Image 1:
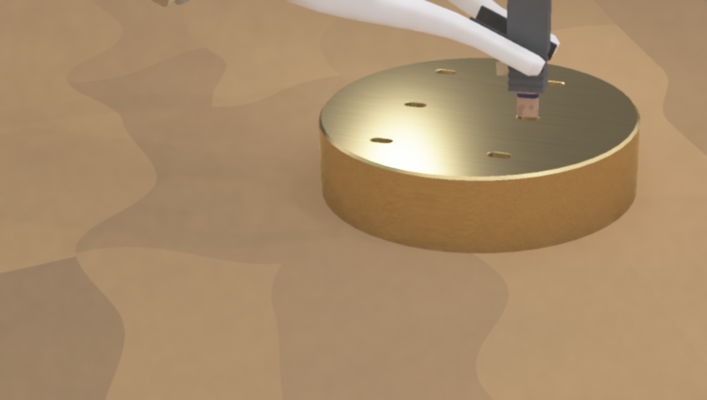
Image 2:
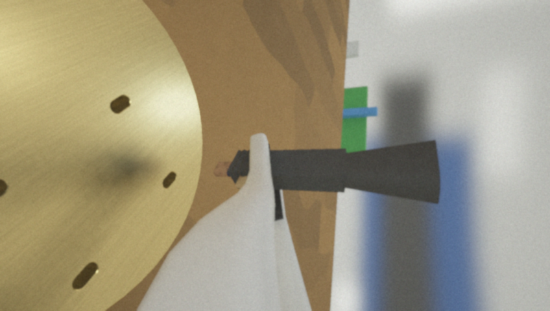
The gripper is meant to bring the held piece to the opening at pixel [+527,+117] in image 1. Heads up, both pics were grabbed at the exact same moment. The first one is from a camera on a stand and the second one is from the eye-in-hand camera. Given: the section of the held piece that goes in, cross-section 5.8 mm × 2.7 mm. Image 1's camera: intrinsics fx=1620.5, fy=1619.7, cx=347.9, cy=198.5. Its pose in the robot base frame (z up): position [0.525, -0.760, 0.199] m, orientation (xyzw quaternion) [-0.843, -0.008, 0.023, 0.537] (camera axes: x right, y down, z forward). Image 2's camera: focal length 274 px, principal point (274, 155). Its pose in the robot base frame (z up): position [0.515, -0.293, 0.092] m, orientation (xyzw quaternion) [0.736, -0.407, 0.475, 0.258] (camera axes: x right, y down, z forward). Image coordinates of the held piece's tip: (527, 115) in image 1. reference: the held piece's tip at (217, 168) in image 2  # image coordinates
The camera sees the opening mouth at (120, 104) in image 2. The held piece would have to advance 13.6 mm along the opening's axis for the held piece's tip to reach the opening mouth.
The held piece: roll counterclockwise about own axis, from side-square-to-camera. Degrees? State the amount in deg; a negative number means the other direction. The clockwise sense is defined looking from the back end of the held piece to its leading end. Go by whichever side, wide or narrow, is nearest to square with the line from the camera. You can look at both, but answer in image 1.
-9

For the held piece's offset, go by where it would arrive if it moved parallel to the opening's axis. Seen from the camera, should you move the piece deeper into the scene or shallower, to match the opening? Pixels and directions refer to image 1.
Deeper

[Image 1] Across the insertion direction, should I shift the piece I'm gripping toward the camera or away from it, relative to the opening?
I should shift it away from the camera.

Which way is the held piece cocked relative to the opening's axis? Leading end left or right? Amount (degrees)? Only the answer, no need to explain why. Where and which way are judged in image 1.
0°

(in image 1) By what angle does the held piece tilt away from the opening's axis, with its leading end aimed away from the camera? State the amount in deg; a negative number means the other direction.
-1
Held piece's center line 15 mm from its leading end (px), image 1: (528, 61)
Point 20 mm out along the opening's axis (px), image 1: (528, 51)
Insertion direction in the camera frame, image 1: [0.03, 0.91, 0.42]
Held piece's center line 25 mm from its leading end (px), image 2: (286, 169)
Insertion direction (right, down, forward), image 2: [-0.91, 0.01, 0.41]
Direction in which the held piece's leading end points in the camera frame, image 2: [-0.91, 0.01, 0.42]
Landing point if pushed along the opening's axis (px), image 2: (186, 168)
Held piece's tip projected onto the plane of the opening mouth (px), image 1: (526, 161)
